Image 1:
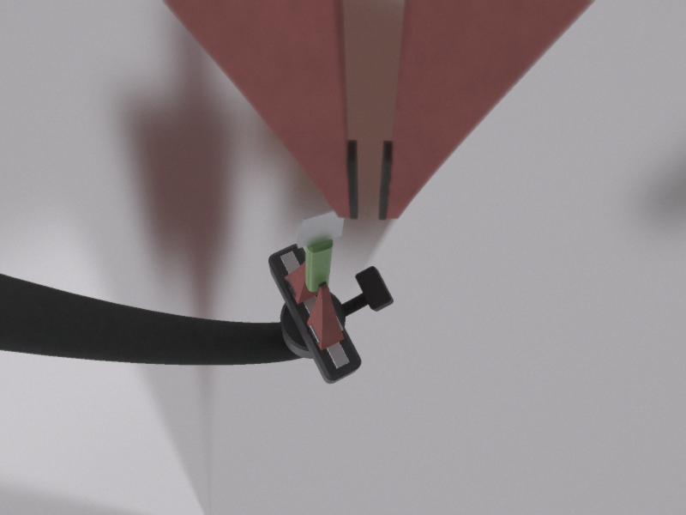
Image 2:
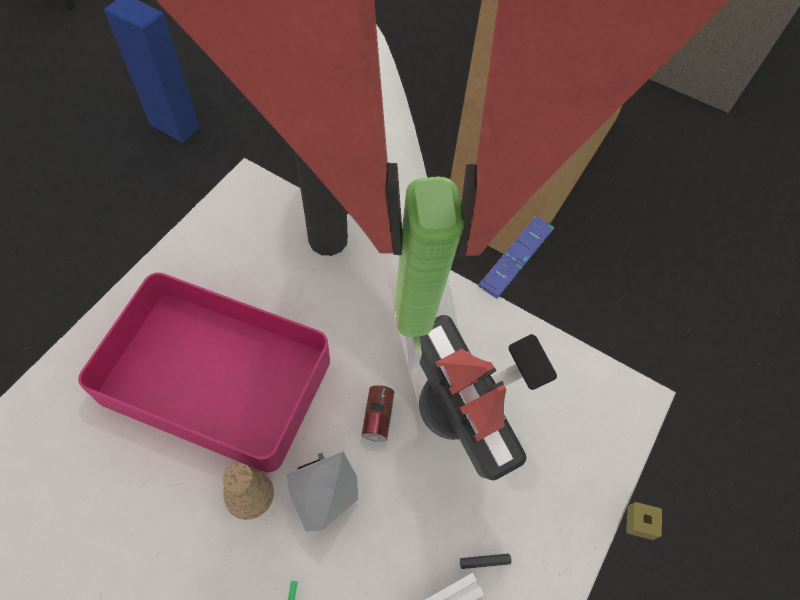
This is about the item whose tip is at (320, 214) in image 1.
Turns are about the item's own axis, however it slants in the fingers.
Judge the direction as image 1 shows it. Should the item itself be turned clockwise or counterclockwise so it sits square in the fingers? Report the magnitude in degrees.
9° counterclockwise

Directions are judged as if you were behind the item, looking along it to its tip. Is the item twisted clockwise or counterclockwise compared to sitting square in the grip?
Counterclockwise

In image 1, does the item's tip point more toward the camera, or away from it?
Toward
